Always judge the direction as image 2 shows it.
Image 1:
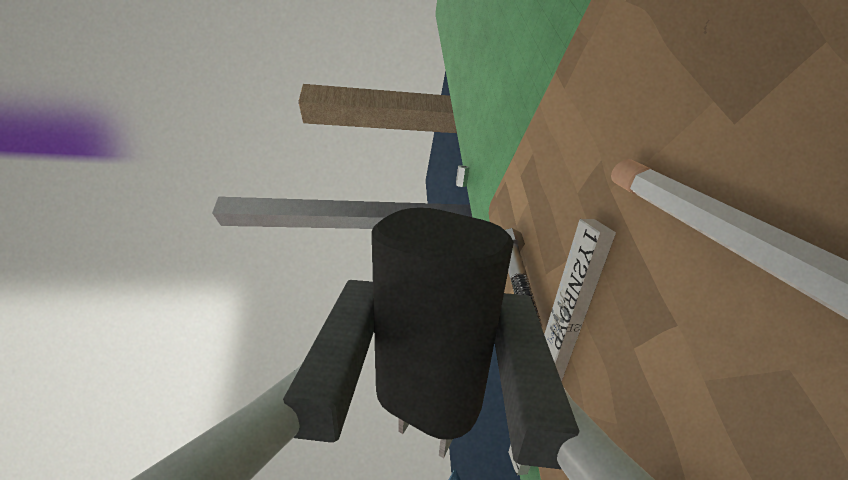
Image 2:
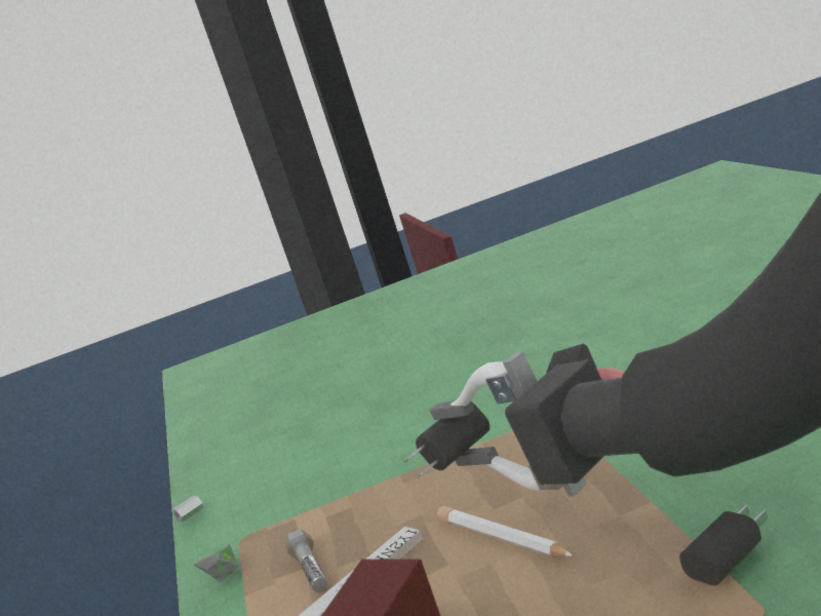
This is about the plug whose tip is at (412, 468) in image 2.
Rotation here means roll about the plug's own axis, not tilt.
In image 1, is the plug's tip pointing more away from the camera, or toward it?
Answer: Away

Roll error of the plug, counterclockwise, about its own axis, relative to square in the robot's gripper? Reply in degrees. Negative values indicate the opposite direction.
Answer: +24

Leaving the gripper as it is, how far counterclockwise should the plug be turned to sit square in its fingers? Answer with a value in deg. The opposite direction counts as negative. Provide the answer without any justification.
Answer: -24
